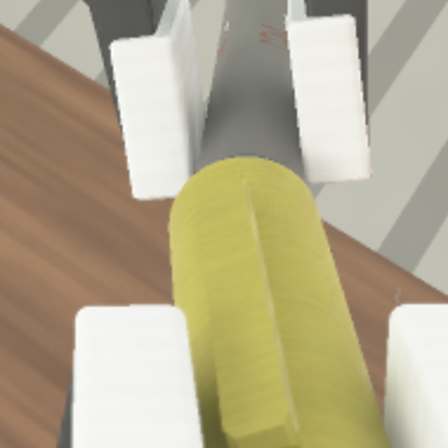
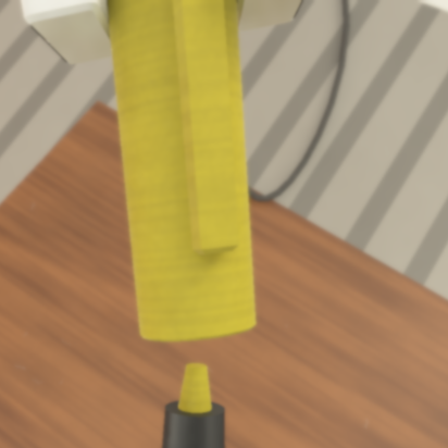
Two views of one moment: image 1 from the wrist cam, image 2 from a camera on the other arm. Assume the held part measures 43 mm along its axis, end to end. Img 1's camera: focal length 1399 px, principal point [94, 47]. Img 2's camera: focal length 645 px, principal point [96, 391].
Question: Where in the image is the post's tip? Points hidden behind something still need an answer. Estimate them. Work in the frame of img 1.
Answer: [242, 275]
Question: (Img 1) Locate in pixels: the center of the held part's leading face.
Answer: [243, 224]
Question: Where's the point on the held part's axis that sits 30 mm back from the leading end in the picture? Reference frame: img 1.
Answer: [281, 427]
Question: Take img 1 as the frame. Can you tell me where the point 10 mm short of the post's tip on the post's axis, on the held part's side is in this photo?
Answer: [238, 330]
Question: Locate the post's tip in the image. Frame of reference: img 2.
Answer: [196, 365]
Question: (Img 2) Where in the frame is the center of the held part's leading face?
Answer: [197, 330]
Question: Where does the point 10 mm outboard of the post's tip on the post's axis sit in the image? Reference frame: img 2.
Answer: [199, 284]
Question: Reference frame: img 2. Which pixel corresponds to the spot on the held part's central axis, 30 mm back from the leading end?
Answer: [173, 35]
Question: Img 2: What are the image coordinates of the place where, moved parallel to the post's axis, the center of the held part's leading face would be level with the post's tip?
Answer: [195, 380]
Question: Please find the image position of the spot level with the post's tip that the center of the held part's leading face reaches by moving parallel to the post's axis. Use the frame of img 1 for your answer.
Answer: [245, 196]
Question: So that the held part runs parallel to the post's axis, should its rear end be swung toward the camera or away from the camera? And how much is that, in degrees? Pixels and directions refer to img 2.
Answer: Toward, 1 degree
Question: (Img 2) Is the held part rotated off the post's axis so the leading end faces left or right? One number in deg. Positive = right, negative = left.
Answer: 7
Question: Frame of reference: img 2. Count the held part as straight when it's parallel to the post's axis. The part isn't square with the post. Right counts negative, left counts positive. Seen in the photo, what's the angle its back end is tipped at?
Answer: 7°
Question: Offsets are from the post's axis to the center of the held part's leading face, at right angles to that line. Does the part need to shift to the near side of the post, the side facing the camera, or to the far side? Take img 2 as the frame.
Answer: far
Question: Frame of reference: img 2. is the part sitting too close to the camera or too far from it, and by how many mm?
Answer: too close to the camera, 7.8 mm
